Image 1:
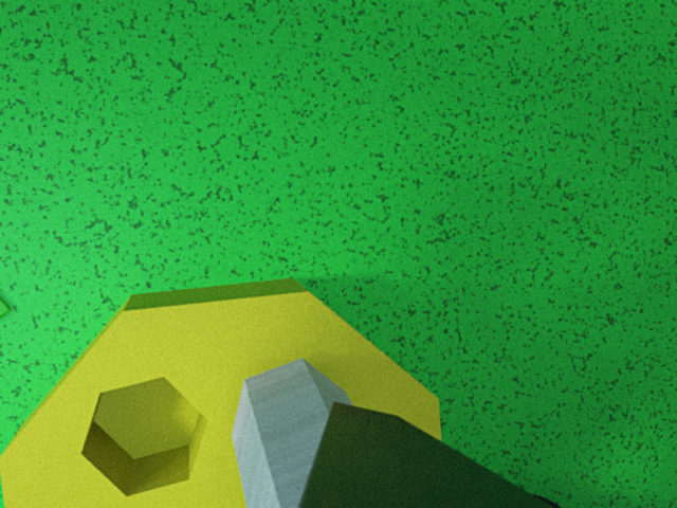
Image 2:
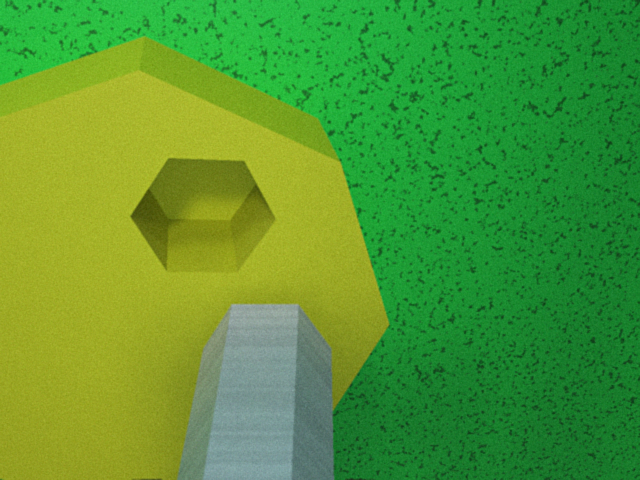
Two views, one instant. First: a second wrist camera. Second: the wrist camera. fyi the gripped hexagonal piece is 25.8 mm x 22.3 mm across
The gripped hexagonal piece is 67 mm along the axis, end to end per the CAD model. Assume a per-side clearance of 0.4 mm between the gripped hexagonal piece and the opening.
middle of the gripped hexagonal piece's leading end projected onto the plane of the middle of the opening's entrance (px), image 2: (265, 339)
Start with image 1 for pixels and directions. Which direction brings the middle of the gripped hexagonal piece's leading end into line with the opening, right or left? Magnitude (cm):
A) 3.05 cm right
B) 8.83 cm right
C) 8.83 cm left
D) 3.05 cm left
D
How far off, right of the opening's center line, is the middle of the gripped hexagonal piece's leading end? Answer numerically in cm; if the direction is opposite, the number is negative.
3.05
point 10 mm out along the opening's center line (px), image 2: (206, 243)
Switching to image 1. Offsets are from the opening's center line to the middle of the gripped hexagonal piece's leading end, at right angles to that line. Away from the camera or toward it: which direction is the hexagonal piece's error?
Toward the camera.
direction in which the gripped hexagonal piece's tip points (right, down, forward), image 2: [0.00, -0.54, 0.84]
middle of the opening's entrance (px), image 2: (204, 217)
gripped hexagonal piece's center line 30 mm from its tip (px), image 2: (256, 467)
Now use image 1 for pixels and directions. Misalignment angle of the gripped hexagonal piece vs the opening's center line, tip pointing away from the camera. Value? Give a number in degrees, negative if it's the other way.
-11
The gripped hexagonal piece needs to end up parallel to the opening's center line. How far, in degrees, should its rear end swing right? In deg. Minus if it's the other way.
-2
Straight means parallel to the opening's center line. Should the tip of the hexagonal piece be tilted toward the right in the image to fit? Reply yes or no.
yes
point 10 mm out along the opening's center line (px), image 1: (142, 452)
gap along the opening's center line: 0.32 cm
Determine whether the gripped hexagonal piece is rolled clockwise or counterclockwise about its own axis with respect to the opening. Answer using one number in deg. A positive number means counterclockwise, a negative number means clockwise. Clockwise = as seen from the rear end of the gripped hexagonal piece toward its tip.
7
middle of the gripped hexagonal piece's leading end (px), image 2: (267, 348)
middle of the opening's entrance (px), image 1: (145, 436)
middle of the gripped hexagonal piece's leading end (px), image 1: (289, 413)
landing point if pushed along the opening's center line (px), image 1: (287, 409)
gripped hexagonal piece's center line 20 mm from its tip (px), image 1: (307, 461)
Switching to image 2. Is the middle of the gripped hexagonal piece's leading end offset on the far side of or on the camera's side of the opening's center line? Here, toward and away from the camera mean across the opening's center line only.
far side
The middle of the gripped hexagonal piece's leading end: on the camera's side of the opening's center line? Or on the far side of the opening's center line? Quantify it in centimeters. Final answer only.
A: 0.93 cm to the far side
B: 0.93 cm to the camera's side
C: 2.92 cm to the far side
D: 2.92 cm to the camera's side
C
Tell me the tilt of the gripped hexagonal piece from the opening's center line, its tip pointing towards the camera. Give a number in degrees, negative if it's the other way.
4
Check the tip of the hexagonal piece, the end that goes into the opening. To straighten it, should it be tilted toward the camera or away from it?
Away from it
